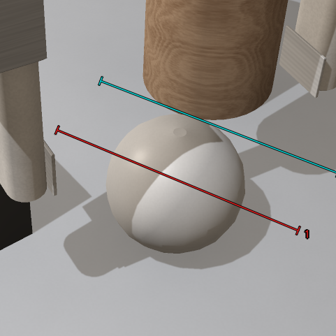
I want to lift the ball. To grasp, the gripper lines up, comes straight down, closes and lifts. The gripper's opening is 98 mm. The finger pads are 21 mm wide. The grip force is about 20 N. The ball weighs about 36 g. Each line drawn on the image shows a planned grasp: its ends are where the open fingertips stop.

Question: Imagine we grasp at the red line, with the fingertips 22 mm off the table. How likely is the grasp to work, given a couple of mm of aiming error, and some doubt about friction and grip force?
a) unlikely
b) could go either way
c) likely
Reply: c
